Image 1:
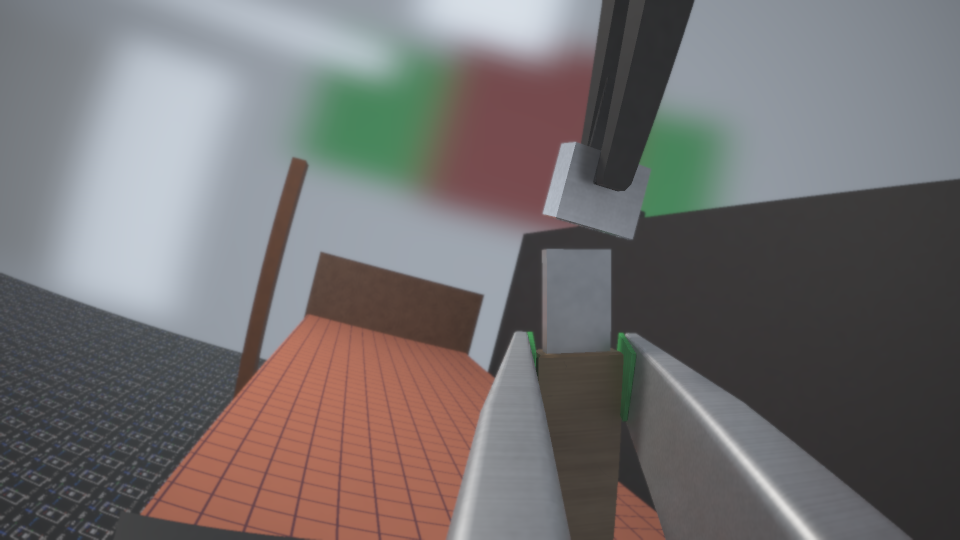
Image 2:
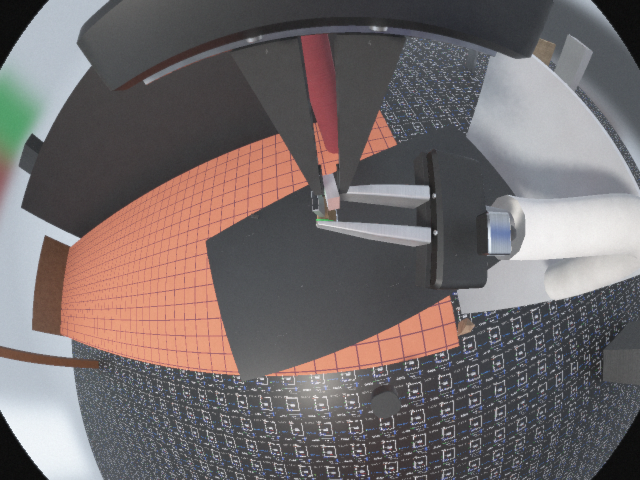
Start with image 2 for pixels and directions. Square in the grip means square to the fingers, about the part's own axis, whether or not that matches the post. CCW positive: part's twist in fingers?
+9°

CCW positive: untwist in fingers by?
-9°

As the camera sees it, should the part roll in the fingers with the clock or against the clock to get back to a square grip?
with the clock

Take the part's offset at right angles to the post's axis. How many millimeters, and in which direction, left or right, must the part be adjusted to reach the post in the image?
13 mm, left

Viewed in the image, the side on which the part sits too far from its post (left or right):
Right

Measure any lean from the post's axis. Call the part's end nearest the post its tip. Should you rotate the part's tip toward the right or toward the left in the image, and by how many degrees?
Toward the right, 7°

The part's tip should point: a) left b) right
b

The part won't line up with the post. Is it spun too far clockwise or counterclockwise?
It's spun 9° too far counterclockwise.

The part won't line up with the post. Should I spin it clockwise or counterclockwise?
Spin it 9° clockwise.

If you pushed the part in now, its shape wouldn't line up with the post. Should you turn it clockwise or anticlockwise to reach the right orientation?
Turn it clockwise.

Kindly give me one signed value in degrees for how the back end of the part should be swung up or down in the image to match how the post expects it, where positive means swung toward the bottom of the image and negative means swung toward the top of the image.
+15°

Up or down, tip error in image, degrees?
Down 15°

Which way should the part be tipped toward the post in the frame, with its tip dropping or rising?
rising
